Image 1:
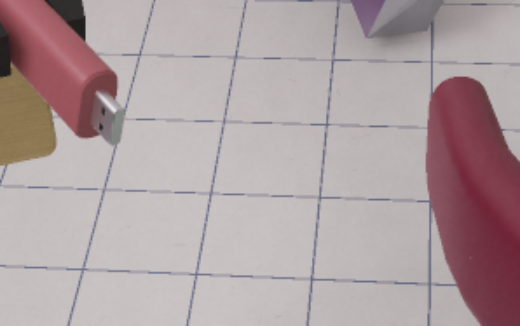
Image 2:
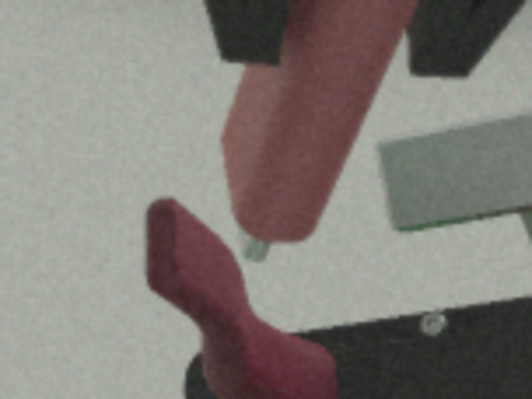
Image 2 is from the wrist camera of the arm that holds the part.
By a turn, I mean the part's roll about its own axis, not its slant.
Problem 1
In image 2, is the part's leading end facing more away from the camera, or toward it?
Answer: away

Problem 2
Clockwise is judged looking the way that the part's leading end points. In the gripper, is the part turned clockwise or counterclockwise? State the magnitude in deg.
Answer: counterclockwise, 9°
